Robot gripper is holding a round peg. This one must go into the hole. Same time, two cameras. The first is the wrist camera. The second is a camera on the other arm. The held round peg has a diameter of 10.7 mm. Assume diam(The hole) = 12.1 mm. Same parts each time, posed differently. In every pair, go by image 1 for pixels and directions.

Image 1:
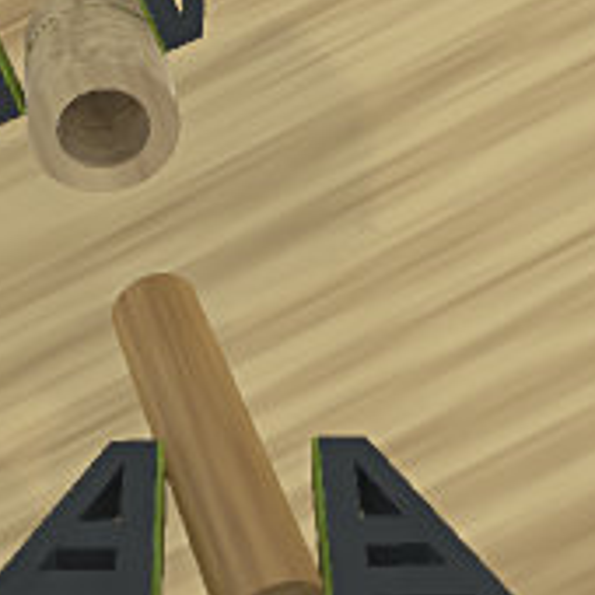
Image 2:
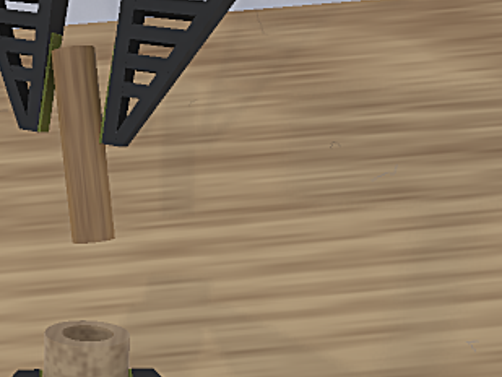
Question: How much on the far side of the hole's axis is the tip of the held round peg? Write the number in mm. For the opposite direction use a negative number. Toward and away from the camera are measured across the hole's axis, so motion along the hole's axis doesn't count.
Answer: +14

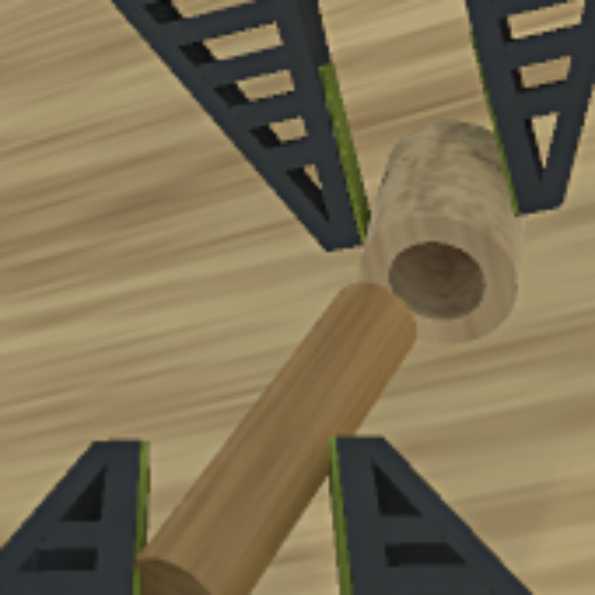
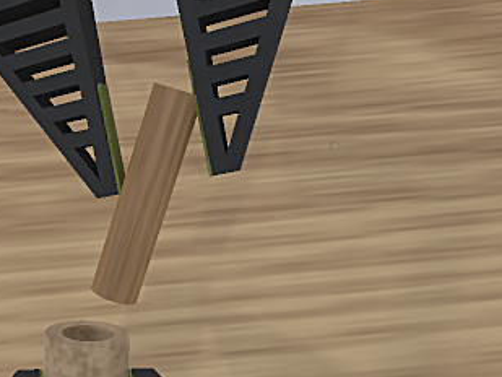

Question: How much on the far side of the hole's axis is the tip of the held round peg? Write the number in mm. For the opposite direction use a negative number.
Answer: 0

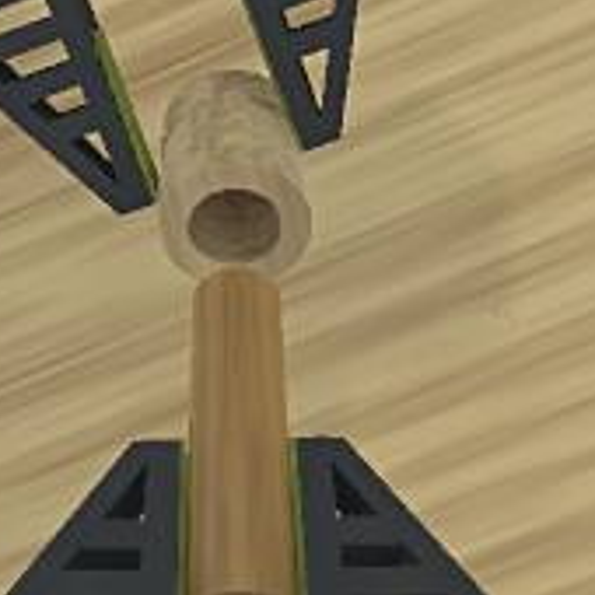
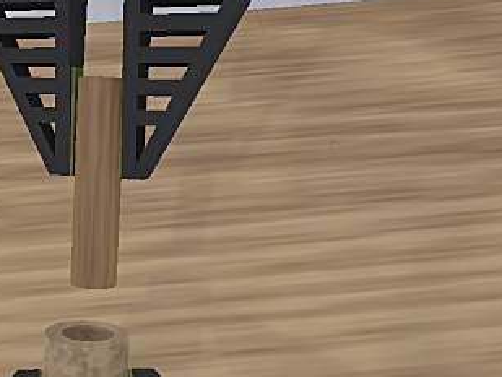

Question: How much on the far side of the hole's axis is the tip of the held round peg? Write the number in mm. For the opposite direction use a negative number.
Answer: +3

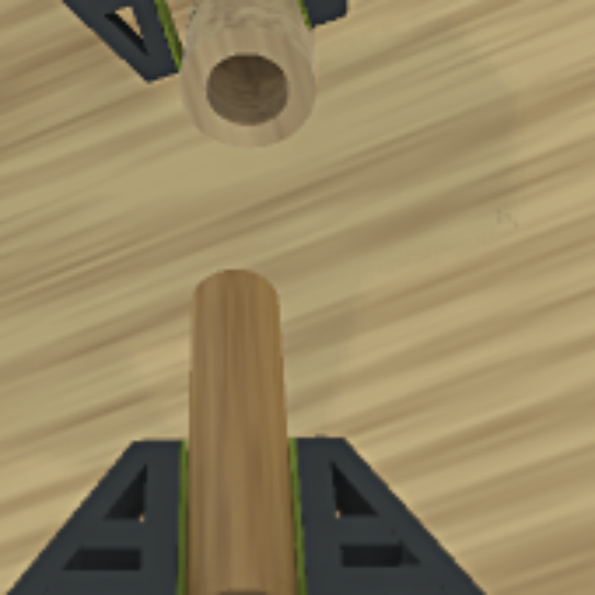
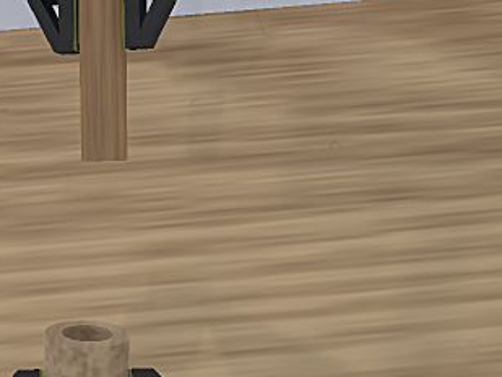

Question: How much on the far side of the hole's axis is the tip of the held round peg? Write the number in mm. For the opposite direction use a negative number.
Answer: +7
